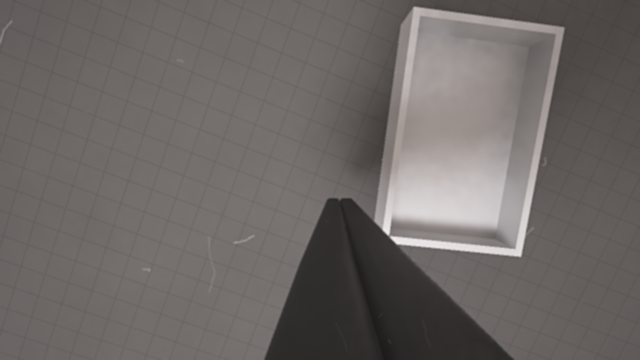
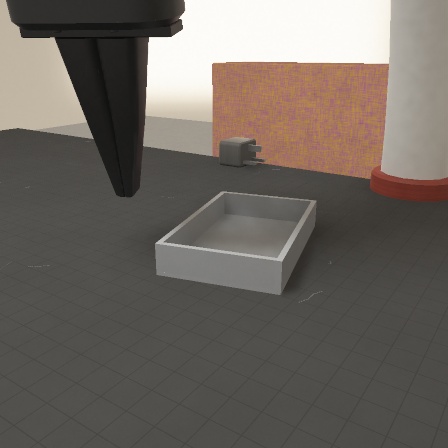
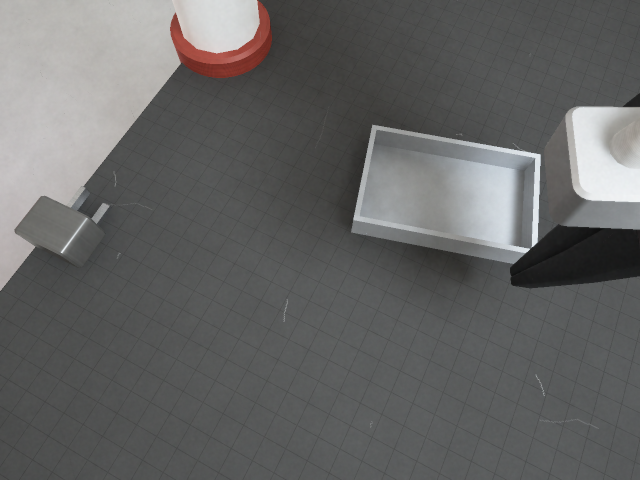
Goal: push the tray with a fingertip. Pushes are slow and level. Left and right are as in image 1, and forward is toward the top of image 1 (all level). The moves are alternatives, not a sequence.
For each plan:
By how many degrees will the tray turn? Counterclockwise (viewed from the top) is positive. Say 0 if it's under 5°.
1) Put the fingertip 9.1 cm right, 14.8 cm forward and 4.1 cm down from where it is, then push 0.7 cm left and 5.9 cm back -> 0
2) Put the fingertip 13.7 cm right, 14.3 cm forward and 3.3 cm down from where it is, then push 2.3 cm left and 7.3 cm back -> -9
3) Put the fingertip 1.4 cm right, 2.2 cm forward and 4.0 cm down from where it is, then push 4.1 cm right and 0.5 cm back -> 16
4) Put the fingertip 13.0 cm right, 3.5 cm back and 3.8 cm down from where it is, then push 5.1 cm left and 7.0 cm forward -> -16
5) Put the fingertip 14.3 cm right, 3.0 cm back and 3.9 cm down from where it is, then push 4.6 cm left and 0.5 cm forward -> -13
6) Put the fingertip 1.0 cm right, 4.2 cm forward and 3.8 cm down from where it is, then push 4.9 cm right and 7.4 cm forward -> -14
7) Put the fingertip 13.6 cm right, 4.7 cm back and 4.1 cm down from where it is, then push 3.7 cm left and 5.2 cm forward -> -14
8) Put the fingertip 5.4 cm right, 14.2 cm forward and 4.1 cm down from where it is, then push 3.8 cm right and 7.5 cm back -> -9
